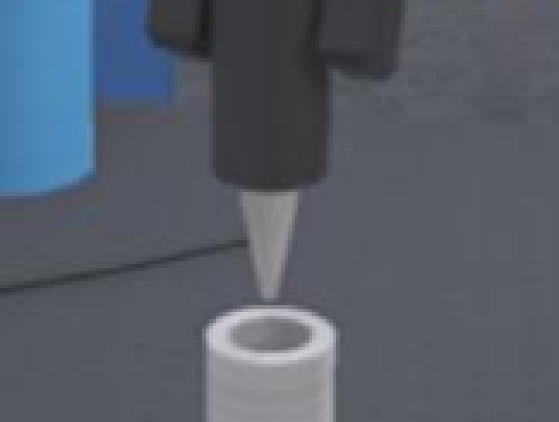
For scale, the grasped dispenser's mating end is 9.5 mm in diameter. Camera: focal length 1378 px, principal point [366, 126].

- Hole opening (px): [270, 334]
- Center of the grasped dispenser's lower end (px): [268, 297]
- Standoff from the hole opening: 6.9 mm
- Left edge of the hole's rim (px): [226, 334]
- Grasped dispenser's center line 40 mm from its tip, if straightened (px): [270, 34]
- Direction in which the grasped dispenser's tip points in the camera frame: [-0.03, 0.96, 0.29]
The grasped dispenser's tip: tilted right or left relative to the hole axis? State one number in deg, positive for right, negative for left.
-0.2
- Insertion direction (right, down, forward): [-0.03, 0.96, 0.28]
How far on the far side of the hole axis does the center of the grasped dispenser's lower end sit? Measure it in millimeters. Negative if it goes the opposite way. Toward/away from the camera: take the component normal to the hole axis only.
-1.7
